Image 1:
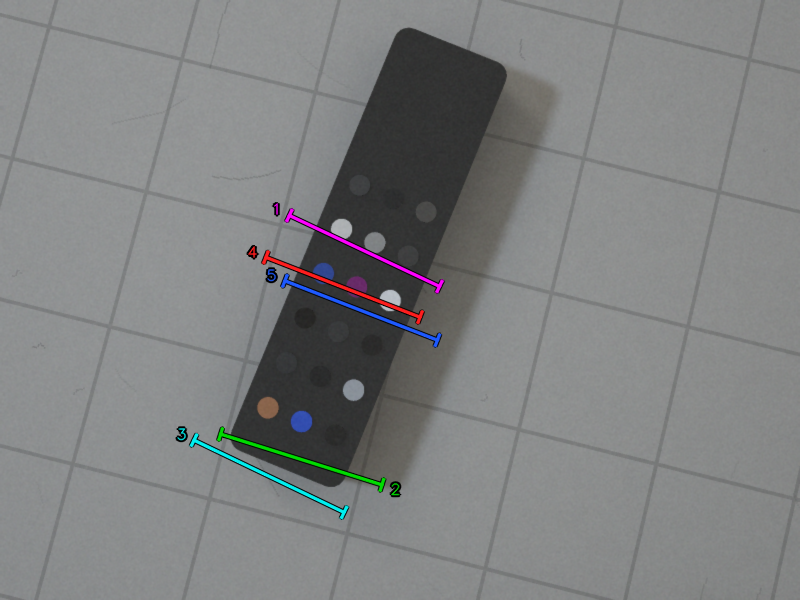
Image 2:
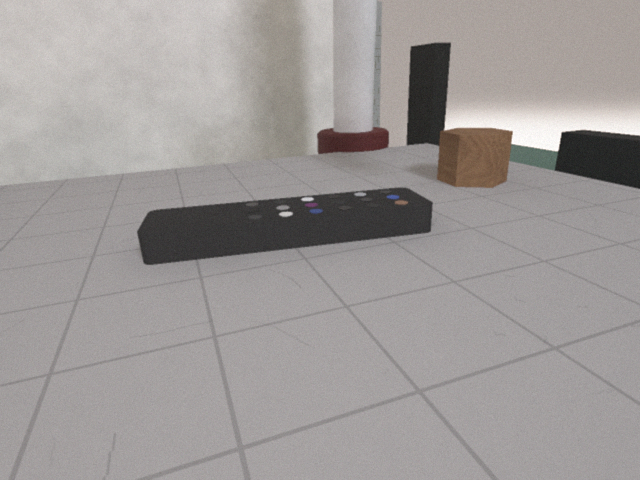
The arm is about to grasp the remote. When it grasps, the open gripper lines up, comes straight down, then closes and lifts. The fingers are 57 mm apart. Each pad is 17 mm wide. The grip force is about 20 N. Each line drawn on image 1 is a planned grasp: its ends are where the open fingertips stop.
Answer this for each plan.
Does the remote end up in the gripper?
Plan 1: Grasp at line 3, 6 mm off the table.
No.
